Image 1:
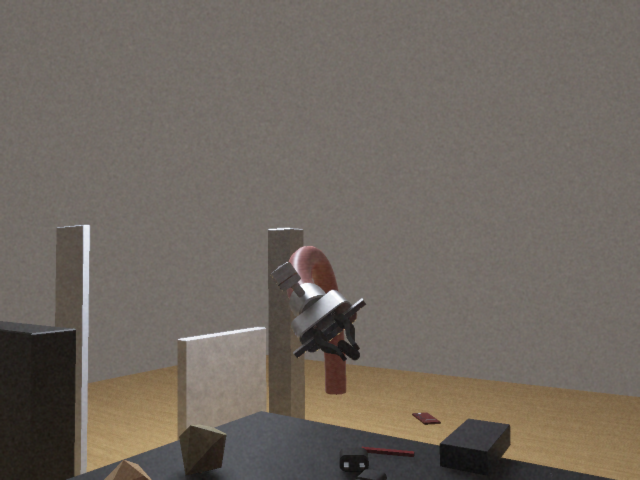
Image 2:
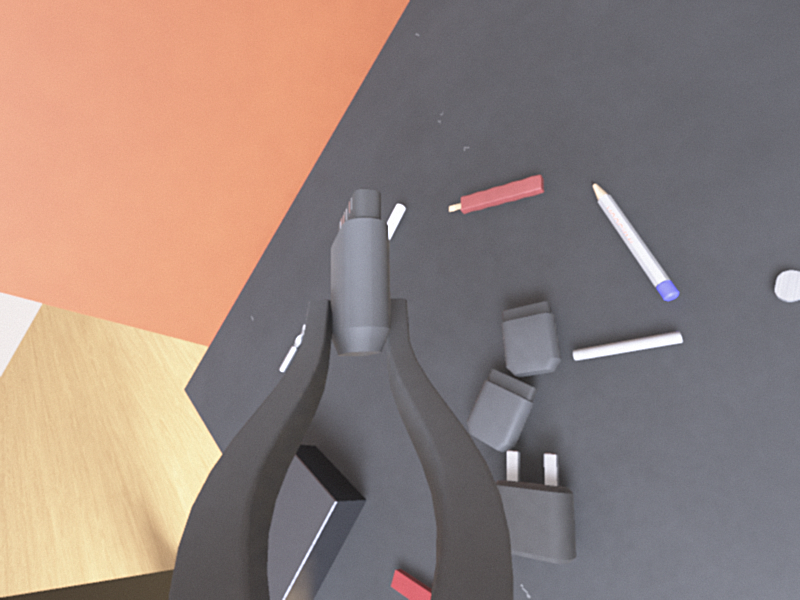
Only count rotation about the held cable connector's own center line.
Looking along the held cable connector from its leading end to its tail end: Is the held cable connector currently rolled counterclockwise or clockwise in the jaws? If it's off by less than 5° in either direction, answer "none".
Counterclockwise
